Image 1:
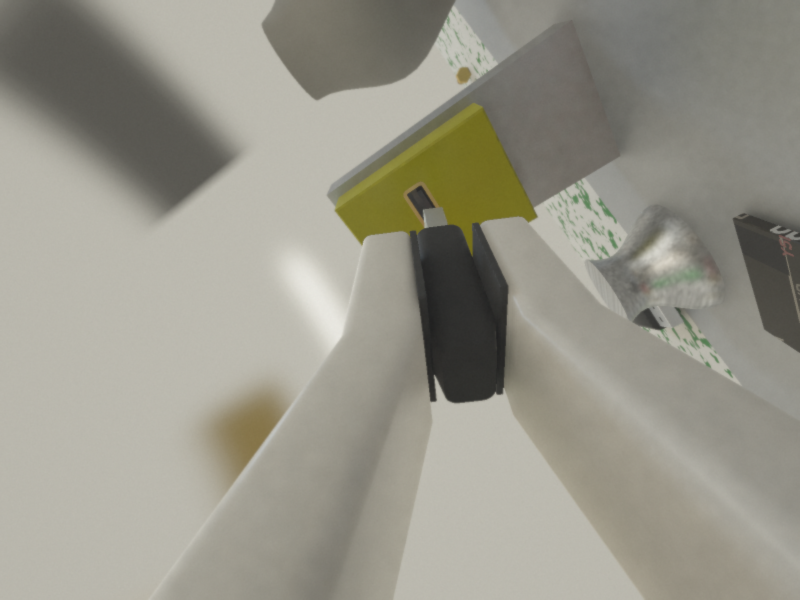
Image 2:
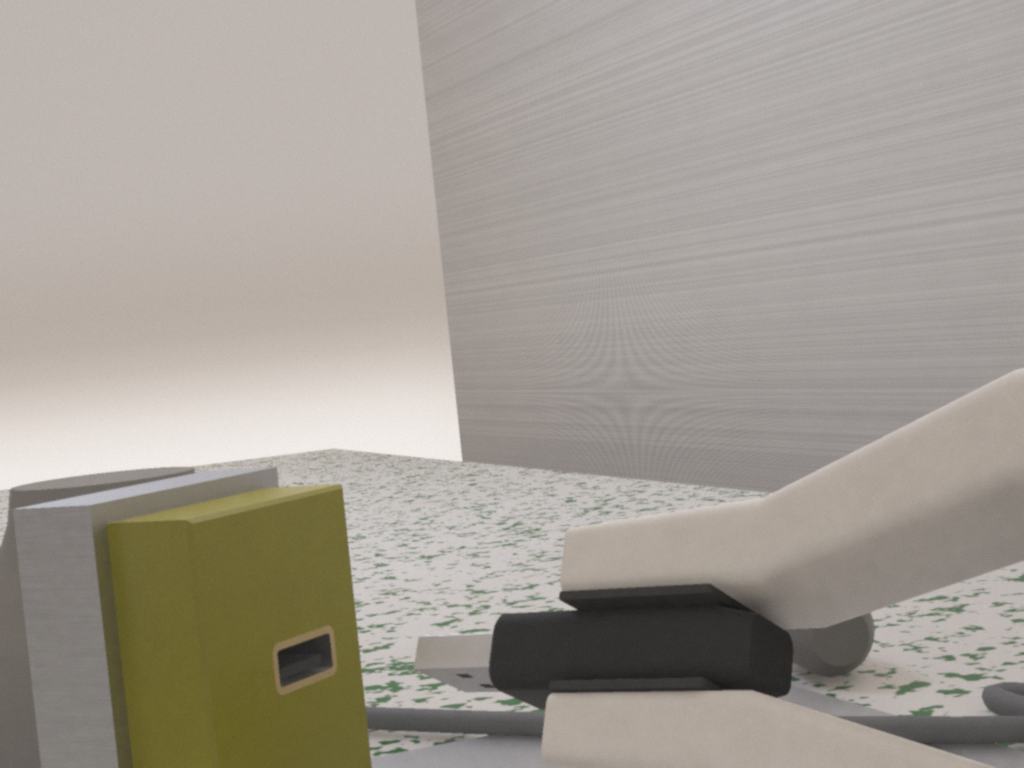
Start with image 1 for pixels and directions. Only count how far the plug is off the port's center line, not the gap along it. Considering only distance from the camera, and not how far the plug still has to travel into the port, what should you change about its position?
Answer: Move it farther from the camera

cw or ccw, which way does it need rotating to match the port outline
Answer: ccw

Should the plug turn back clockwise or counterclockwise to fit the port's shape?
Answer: counterclockwise

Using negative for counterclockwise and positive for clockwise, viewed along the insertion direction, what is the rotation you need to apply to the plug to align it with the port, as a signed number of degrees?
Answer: -27°

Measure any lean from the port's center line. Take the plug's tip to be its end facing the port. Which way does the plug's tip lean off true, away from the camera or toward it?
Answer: Toward

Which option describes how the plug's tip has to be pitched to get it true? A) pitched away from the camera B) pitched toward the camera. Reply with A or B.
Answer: A
